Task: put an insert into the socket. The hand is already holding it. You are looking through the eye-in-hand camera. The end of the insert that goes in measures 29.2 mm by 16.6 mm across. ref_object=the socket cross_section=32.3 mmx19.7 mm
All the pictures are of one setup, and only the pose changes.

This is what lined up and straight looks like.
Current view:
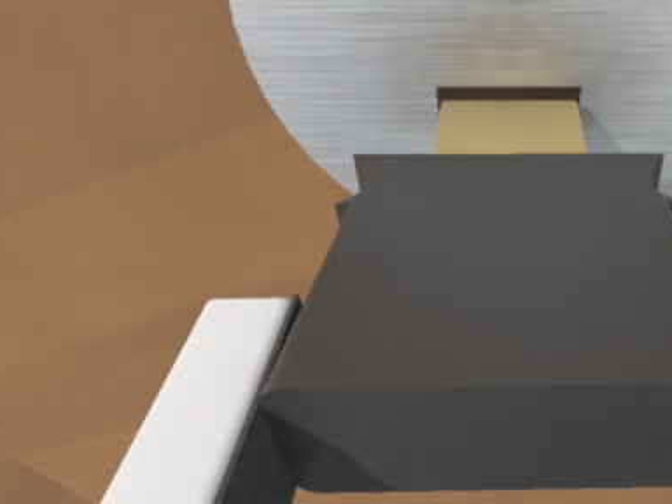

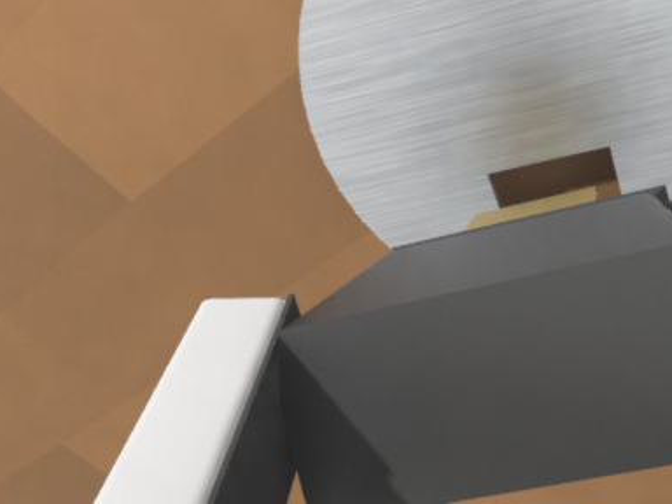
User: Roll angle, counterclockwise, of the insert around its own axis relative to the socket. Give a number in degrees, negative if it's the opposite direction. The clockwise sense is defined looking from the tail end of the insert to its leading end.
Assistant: +1
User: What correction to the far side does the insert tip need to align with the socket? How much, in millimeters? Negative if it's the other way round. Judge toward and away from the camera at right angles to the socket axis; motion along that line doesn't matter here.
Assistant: -2
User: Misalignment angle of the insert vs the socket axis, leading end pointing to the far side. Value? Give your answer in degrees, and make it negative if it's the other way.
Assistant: +21
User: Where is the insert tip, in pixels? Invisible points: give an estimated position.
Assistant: (543, 232)
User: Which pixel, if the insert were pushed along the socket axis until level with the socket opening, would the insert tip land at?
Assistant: (543, 198)

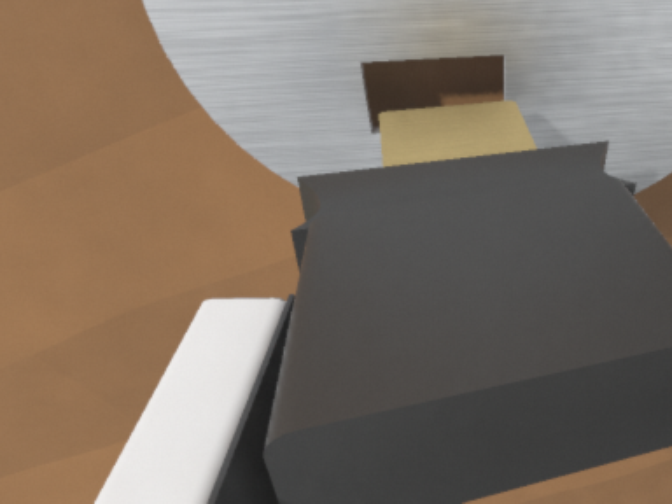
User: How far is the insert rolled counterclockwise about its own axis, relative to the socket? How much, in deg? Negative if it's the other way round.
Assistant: -3
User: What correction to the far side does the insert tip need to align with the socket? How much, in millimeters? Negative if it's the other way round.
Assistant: -4
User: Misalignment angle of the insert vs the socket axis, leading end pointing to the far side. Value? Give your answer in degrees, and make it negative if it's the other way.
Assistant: +1
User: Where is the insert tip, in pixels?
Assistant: (448, 135)
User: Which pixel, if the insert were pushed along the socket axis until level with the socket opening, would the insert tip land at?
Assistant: (447, 109)
